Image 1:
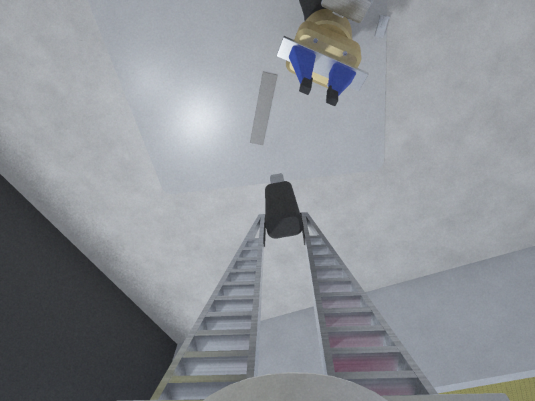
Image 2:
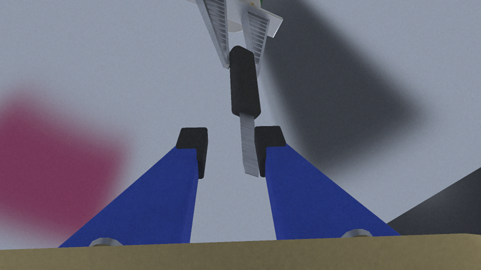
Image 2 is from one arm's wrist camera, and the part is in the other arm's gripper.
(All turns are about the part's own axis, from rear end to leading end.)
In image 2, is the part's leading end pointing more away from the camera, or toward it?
Toward
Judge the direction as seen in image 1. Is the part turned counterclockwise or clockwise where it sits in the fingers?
Counterclockwise
